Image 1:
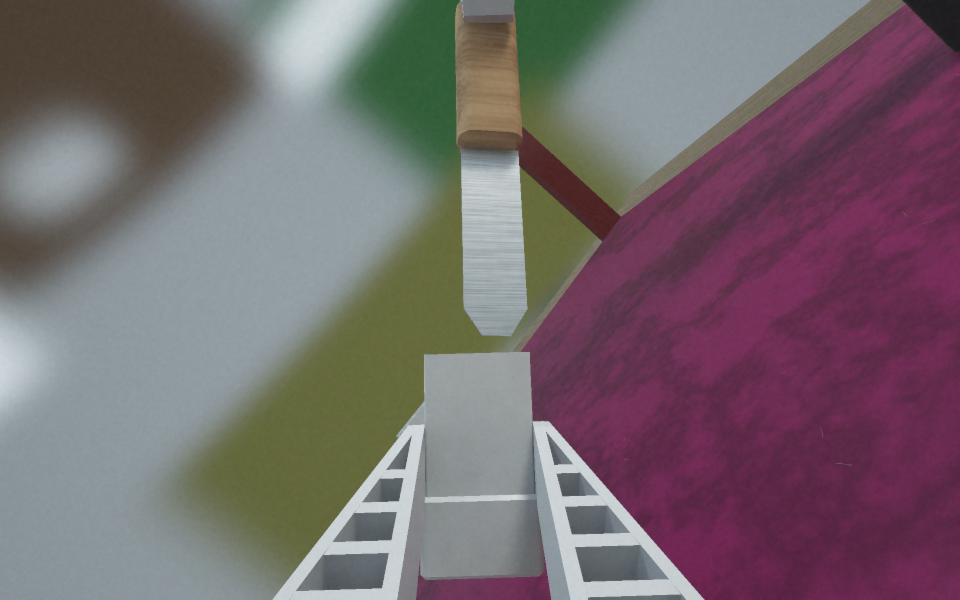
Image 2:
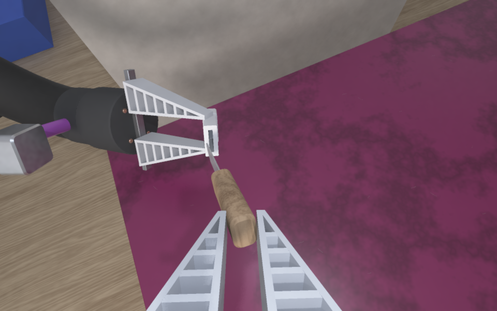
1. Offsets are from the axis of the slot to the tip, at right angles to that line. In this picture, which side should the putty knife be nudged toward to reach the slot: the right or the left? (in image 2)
It should be nudged toward the right.

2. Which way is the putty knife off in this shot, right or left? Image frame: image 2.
It's off to the left.

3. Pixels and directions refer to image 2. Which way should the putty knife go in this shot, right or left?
It should go right.

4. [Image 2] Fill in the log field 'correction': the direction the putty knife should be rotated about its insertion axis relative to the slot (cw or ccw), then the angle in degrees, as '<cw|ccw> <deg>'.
cw 8

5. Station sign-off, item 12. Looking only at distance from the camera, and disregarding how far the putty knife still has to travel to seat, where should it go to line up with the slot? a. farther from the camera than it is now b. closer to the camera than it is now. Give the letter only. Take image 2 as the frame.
b

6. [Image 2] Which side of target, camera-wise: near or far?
Far.

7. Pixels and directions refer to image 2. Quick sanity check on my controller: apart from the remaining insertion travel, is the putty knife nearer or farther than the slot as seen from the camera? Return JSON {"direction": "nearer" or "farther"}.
{"direction": "farther"}

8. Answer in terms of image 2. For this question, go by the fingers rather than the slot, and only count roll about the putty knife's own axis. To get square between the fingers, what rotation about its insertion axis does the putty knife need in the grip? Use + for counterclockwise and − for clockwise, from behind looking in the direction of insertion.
-9°

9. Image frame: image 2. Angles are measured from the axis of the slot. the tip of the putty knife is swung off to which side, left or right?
left
